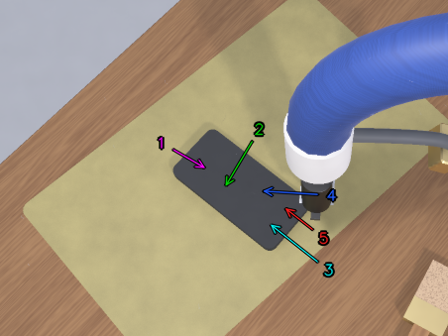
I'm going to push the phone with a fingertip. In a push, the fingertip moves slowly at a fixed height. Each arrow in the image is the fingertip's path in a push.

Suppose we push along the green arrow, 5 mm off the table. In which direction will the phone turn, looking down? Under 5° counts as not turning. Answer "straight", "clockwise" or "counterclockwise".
counterclockwise
